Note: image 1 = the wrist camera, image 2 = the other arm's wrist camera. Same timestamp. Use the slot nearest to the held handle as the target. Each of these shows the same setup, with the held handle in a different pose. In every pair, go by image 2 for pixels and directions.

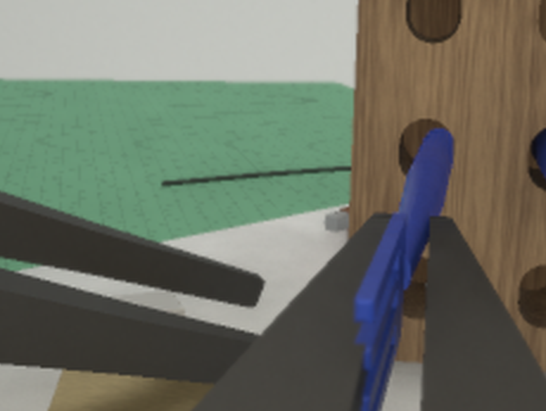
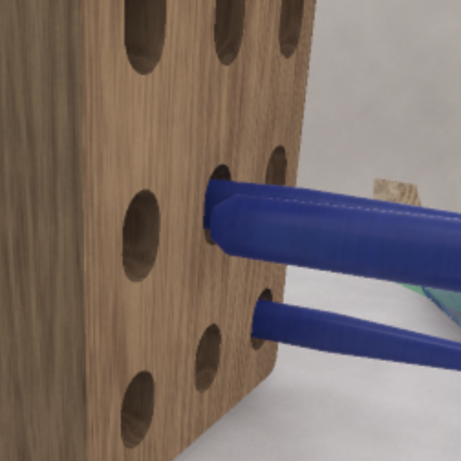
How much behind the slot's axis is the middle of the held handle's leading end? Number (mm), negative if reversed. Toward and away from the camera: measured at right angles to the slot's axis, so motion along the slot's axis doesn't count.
2.6

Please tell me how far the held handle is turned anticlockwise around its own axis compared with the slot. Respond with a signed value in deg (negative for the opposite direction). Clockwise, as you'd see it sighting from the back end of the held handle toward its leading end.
0
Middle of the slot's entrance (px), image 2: (141, 237)
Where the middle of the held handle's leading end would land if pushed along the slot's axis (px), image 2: (150, 214)

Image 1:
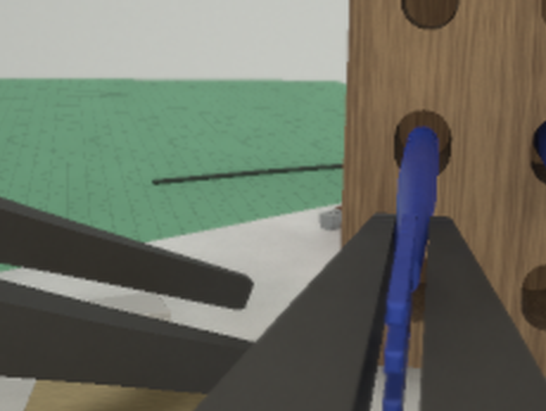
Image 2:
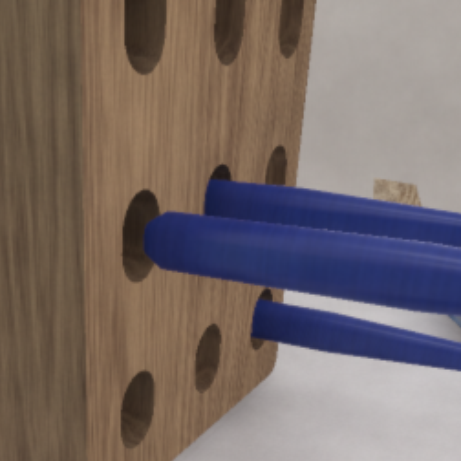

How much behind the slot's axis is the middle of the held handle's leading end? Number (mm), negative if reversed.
0.0

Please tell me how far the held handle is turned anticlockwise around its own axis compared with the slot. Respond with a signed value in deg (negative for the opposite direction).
0
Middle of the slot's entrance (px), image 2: (141, 237)
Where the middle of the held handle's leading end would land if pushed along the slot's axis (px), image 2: (141, 237)

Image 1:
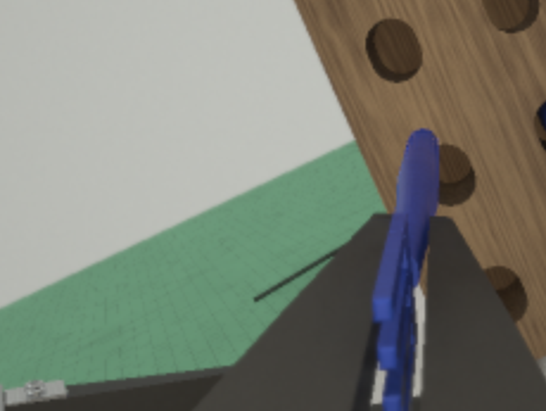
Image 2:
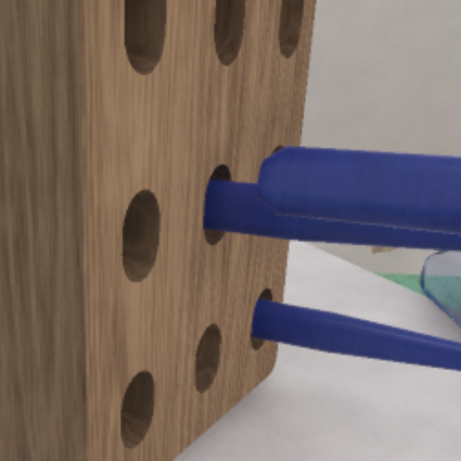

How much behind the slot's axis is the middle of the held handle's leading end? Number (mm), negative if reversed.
-4.4

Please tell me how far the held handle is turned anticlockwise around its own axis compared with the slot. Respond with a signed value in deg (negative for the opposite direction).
-18
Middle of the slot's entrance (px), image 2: (141, 237)
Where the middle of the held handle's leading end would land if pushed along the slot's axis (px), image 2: (140, 167)

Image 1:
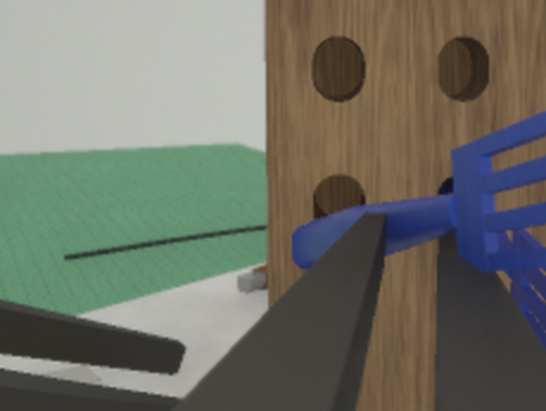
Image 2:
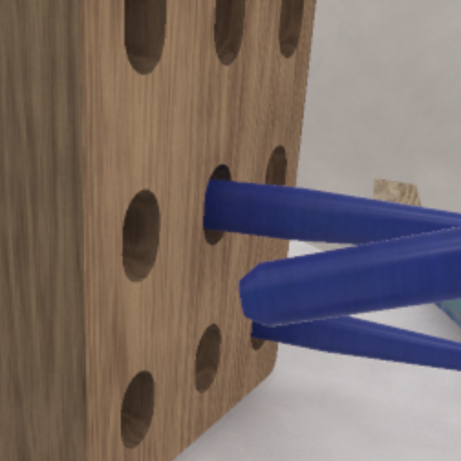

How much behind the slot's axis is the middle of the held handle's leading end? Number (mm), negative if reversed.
-7.5

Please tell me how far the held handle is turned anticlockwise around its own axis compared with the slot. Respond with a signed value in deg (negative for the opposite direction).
0
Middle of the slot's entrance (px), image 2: (141, 237)
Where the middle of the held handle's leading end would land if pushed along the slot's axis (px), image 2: (117, 276)
